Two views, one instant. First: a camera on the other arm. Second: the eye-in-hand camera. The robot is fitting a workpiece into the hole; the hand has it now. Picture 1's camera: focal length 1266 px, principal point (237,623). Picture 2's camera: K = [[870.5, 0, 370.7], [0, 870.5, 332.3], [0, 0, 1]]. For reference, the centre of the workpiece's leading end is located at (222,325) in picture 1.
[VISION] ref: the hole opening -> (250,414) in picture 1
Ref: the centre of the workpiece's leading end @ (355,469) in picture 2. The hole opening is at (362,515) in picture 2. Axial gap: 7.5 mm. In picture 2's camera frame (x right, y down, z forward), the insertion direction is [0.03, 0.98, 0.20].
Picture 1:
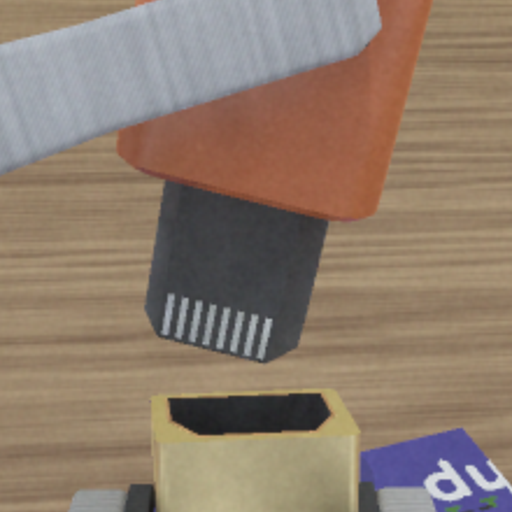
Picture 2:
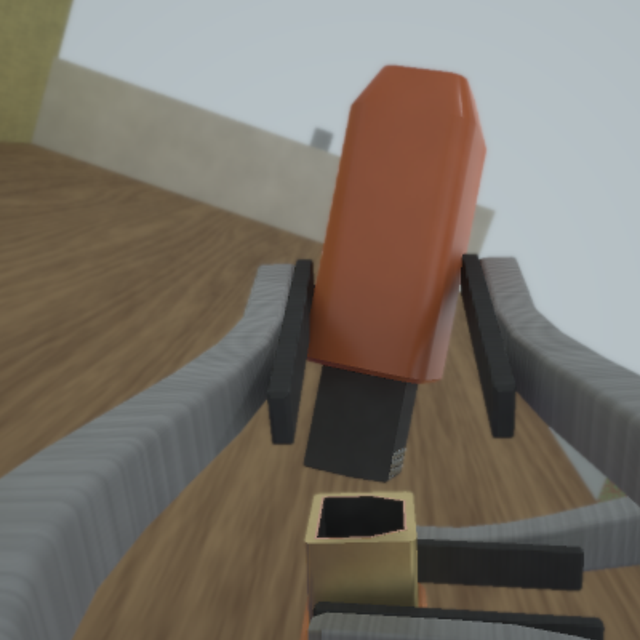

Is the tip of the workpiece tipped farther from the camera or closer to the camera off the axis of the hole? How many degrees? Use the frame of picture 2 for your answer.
10 deg closer

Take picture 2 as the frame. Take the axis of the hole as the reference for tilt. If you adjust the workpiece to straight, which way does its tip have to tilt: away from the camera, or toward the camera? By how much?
Away from the camera, 10 degrees

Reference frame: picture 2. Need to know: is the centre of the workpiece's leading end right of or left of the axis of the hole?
left

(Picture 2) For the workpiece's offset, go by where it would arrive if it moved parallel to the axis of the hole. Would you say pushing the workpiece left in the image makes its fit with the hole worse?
Yes

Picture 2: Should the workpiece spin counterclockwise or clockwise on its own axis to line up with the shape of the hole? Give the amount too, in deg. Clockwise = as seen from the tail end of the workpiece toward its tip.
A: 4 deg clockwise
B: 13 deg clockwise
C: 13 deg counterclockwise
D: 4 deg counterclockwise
C

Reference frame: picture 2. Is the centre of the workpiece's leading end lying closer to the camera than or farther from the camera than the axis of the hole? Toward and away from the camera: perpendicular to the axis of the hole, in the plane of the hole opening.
closer

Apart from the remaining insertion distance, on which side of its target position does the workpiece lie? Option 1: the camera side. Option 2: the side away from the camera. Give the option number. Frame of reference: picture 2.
1

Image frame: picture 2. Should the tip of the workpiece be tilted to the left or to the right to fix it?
The tip should be tilted to the right.
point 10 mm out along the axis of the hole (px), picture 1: (249,296)
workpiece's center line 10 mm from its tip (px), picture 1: (245,210)
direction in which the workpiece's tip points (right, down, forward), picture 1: [-0.19, 0.78, 0.60]
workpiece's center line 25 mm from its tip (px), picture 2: (391,285)
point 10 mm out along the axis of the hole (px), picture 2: (359,446)
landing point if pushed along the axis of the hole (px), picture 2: (357,522)
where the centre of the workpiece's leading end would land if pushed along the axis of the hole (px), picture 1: (223,413)

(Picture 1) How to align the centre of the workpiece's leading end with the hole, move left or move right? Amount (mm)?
2 mm right

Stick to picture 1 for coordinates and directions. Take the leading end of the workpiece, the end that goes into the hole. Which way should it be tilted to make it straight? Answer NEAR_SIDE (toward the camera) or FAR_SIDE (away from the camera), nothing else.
NEAR_SIDE

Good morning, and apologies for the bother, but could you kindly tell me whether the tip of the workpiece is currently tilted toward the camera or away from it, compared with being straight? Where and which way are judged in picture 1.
Away
